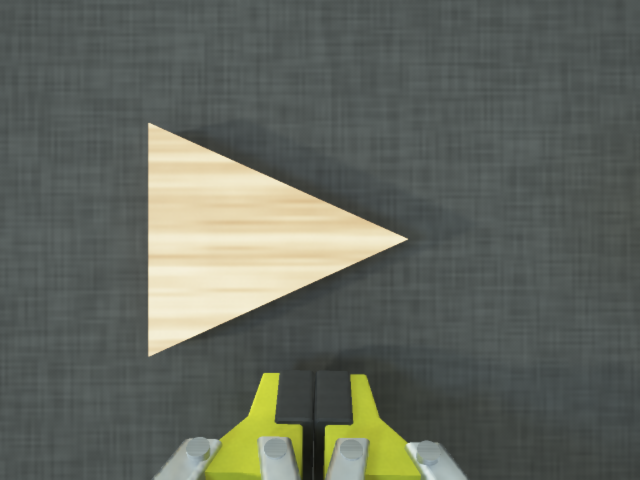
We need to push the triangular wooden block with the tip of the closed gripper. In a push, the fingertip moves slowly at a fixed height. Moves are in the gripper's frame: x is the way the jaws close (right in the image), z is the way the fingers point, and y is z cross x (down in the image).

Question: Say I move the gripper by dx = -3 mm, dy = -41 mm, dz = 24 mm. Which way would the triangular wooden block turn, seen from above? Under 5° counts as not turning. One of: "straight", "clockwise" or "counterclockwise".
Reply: counterclockwise
